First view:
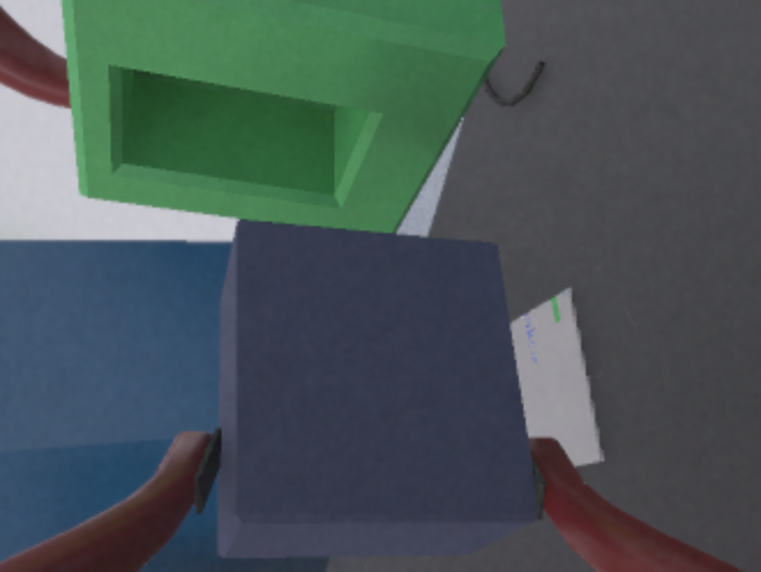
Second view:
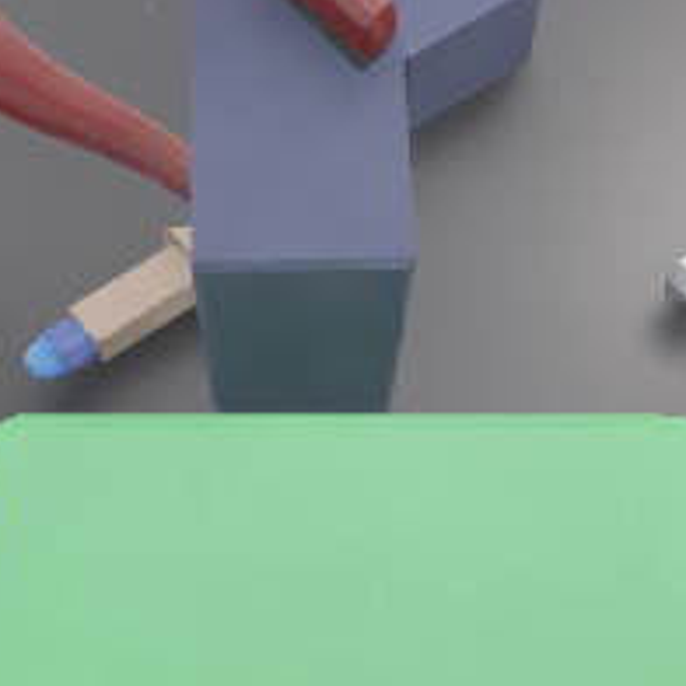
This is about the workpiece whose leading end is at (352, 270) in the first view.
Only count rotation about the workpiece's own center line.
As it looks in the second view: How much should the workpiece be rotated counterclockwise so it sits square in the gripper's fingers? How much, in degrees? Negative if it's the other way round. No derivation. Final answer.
-13.5
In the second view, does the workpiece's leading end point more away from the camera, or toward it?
Toward
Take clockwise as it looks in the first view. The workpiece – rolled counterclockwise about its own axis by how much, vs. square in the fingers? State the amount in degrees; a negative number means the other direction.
-13.5
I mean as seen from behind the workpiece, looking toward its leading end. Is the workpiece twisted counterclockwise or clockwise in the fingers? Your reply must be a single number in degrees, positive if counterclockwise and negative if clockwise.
-13.5
